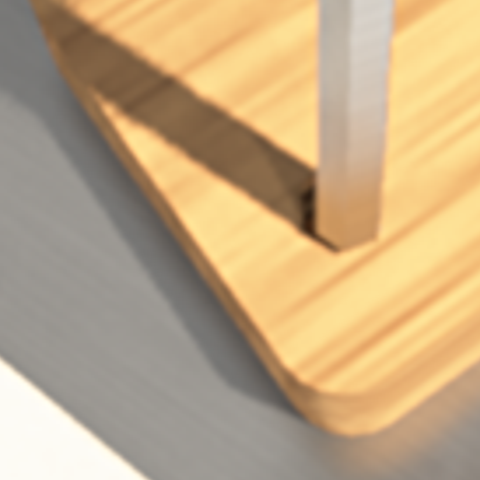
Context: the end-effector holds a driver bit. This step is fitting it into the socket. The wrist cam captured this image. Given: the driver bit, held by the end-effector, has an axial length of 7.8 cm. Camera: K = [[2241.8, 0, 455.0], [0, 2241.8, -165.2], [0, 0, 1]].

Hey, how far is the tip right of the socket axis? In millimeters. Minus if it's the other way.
+0.8

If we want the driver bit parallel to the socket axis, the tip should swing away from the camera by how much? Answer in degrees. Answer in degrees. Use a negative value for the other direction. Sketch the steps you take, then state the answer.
Tip at (349, 222)
20 mm back along its center line: (354, 89)
If it were straight, that would be at (332, 109)
The difference has a component of 17.1 px away from the camera
At about 14.36 px/mm, that's 17.1 / 14.36 = 1.2 mm
Its top leans asin(1.2 / 20) = 3° that way, so its tip points towards the camera
Final answer: +3

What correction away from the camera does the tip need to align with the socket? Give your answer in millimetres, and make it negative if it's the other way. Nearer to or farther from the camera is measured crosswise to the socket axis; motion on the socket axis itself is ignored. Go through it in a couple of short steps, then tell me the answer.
Tip at (349, 222), socket at (335, 207)
Gap along the axis ≈ 0.9 mm
Pushed straight in, it lands at (350, 226)
Its miss has a component of 21.3 px towards the camera
Scale that way ≈ 13.13 px/mm
Offset = 21.3 / 13.13 = 1.6 mm
Final answer: +1.6

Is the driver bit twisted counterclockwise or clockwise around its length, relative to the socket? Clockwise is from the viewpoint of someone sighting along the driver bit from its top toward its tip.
Clockwise

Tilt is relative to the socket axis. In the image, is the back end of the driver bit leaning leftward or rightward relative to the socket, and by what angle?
Rightward, 5°

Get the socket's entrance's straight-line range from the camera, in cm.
16.4 cm

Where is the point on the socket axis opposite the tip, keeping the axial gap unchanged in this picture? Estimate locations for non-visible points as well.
(334, 203)
